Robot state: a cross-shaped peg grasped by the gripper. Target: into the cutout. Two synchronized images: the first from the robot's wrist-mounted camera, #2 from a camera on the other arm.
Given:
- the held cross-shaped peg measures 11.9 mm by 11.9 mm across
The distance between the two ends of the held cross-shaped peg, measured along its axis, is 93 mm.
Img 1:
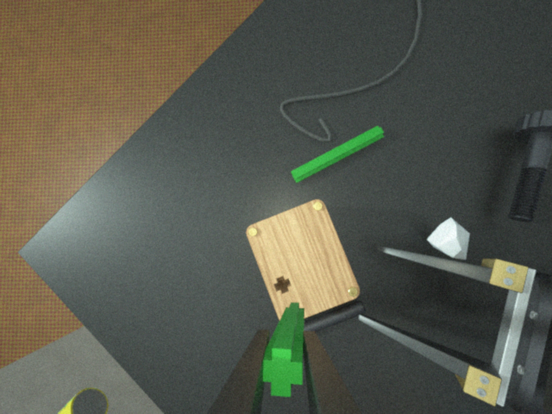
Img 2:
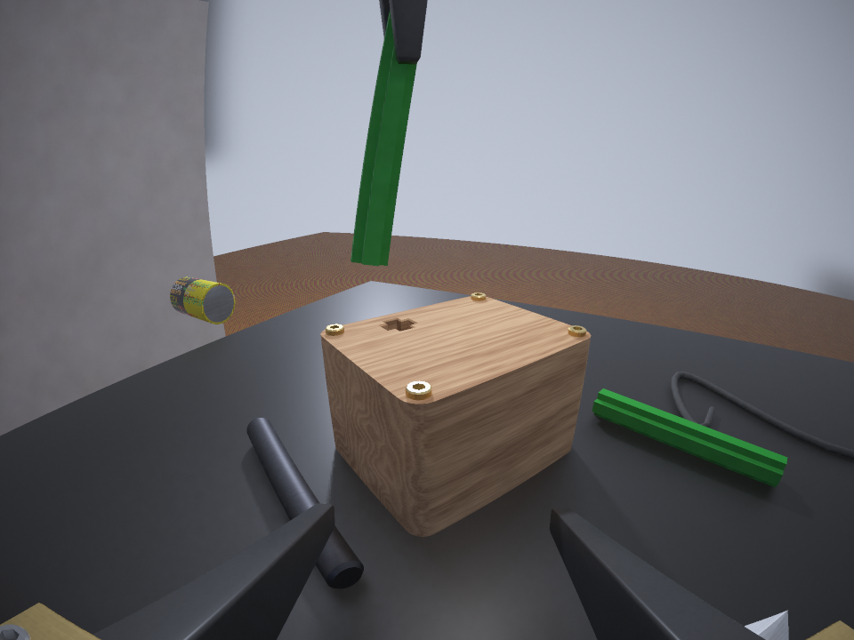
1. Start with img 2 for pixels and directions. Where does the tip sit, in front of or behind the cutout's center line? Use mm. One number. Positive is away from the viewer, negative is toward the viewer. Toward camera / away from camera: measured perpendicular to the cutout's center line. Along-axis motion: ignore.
-9.7

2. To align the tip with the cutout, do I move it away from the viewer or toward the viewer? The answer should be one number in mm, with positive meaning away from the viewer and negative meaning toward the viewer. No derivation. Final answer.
9.7

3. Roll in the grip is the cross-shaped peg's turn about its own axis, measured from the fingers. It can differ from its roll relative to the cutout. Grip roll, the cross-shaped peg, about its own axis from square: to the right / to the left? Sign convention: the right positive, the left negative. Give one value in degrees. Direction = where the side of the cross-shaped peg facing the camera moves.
0

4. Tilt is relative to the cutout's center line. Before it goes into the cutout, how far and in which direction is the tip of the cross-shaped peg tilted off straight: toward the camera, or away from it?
5° toward the camera

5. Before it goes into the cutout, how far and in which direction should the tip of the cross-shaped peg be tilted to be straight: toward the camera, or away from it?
5° away from the camera

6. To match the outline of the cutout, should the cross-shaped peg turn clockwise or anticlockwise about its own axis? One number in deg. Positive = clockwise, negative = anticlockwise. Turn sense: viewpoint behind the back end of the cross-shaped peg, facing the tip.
-22

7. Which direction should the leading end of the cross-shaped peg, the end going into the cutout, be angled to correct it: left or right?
right

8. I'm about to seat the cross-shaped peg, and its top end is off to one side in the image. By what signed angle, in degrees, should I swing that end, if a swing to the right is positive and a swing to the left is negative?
-9°

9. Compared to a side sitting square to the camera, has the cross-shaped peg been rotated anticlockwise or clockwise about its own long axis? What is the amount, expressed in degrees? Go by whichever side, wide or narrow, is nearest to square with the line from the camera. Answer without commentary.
Anticlockwise, 6°
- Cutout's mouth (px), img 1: (282, 285)
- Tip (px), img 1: (295, 312)
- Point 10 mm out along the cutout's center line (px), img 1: (282, 288)
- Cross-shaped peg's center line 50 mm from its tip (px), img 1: (290, 332)
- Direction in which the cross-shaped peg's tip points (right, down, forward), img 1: [0.12, 0.23, 0.97]
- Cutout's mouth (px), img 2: (398, 324)
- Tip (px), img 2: (368, 263)
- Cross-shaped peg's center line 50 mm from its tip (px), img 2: (389, 115)
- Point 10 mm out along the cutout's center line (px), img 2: (397, 298)
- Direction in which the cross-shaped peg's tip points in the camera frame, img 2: [-0.14, 0.96, 0.23]
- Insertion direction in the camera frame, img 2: [0.01, 0.94, 0.34]
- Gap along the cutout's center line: 25.5 mm
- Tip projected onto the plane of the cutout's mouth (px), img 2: (372, 335)
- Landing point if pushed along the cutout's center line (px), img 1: (293, 299)

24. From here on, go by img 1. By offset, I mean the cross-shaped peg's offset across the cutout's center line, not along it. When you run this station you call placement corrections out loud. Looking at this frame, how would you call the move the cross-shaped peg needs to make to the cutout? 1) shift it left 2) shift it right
1
